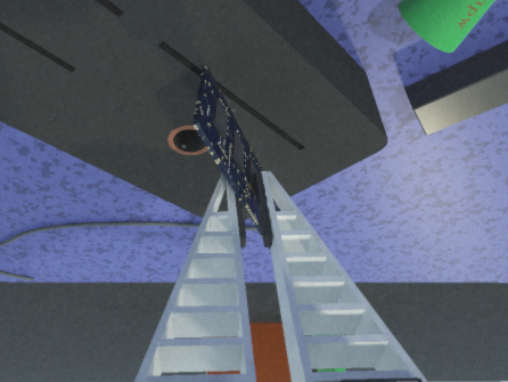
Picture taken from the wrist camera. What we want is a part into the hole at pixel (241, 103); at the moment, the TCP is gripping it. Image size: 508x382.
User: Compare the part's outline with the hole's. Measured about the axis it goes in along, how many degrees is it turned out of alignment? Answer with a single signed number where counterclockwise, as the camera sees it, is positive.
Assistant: -20.1 degrees

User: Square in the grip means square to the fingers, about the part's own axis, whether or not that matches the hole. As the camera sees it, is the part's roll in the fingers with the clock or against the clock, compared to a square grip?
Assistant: against the clock

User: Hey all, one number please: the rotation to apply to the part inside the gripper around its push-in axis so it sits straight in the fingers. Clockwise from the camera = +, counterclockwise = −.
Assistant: 27.0°

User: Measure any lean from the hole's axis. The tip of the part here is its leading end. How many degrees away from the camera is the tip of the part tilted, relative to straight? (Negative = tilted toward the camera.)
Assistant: 11.5°

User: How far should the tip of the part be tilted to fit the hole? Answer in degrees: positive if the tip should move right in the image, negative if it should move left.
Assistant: -2.7°

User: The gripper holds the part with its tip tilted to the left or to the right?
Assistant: The tip is tilted to the right.

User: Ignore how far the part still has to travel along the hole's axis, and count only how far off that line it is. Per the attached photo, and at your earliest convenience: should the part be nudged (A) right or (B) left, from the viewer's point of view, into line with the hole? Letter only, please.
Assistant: B

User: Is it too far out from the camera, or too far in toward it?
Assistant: Too far out from the camera, 13.7 mm.

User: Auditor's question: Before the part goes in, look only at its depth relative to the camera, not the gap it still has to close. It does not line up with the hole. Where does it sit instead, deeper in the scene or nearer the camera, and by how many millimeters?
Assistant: Deeper in the scene, 13.7 mm

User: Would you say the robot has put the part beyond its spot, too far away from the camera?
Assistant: Yes
